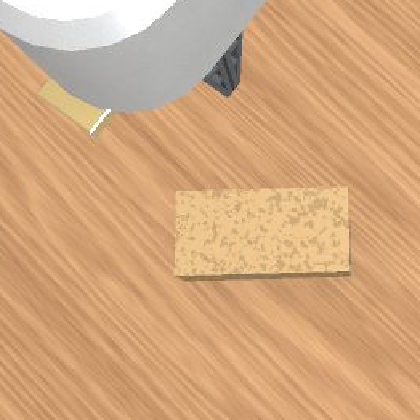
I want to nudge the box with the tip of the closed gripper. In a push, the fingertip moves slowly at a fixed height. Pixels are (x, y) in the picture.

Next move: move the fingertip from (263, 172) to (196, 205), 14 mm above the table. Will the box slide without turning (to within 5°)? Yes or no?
No
